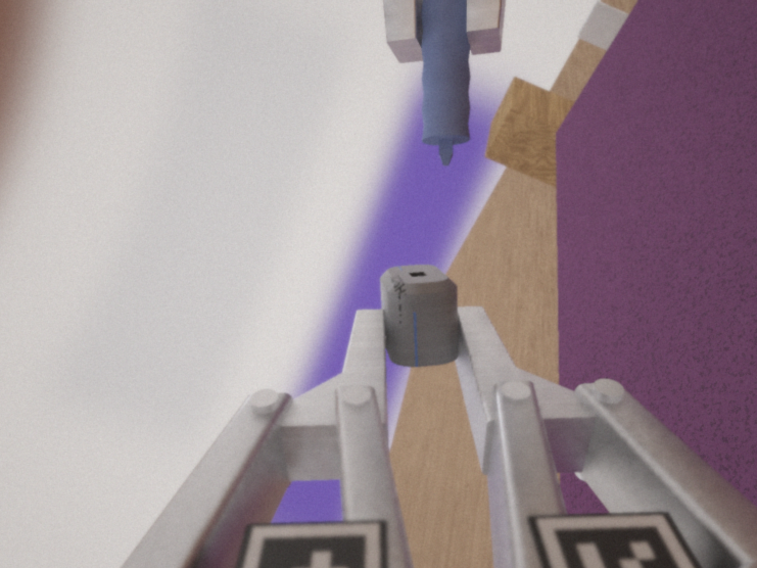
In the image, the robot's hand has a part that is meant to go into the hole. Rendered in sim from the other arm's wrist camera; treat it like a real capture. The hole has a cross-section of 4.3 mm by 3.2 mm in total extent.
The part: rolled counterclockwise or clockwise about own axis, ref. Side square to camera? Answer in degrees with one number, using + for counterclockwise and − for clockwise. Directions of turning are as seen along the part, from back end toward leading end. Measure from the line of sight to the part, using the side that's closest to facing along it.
-2
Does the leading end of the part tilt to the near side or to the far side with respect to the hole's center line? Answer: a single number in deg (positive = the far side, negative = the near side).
-9
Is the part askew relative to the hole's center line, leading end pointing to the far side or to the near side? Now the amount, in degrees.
9 degrees to the near side
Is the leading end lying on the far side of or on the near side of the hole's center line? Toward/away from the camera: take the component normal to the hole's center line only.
Far side
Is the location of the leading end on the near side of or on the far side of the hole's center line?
Far side
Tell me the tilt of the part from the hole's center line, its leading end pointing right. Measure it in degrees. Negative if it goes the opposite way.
-1
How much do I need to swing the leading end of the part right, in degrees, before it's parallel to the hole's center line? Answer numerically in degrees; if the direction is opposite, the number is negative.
+1
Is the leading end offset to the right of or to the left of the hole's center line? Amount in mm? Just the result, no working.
6.8 mm right
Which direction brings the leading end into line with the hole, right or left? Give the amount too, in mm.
6.8 mm left
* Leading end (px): (445, 165)
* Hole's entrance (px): (417, 274)
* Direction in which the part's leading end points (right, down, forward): [0.02, 0.99, 0.12]
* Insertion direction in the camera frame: [0.06, 0.96, 0.28]
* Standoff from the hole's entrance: 22.6 mm
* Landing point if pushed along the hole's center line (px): (447, 267)
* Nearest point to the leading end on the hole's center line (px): (413, 167)
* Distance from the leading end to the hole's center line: 9.1 mm
